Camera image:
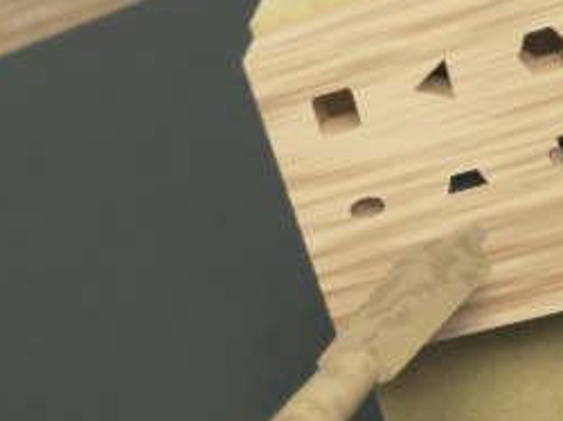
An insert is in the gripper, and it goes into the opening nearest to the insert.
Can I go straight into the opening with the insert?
Not yet. Swing the insert's back end 20 degrees right and 6 degrees to the near side, pivoting on its tip. Roll it 12 degrees clockwise, as seen from its back end. Shift the insert 1.1 mm left and 3.4 mm to the near side. Then guide it straight in.
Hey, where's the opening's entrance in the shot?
(466, 180)
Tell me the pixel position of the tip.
(470, 232)
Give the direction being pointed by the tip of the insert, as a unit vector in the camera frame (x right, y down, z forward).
[0.48, -0.55, 0.68]
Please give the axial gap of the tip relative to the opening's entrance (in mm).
10.6
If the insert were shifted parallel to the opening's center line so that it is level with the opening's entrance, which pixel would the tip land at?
(472, 204)
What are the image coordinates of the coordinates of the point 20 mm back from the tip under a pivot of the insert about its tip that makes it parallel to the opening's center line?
(466, 293)
